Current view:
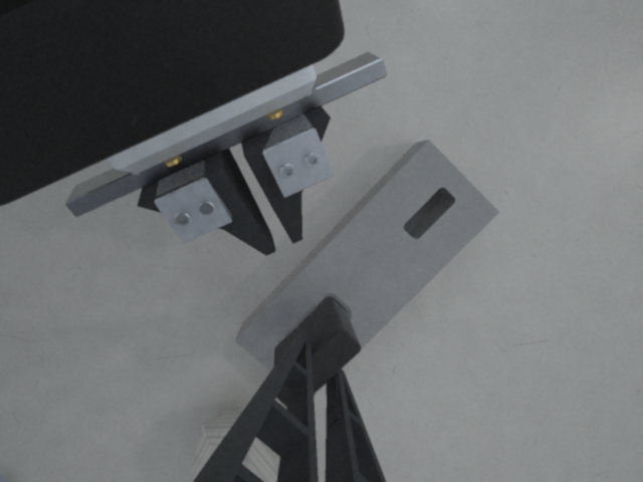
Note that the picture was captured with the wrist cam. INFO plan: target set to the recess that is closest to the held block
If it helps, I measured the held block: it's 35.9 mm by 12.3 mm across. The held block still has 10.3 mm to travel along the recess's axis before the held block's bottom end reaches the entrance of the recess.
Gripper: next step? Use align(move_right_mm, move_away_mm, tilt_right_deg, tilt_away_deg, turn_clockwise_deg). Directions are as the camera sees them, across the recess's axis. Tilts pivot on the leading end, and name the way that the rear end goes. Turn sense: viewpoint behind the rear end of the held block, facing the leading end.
align(0.9, 4.4, -3, 0, -3)
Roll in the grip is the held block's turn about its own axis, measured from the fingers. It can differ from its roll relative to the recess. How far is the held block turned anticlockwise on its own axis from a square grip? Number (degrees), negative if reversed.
0
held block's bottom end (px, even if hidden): (310, 331)
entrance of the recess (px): (312, 332)
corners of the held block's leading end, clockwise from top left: (274, 349), (330, 297), (346, 314), (291, 365)
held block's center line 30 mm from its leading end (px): (315, 361)
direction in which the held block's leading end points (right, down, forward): [-0.09, -0.18, 0.98]
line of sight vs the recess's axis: 22°
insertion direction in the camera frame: [-0.04, -0.17, 0.98]
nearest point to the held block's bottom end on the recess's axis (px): (312, 340)
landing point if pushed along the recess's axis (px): (310, 323)
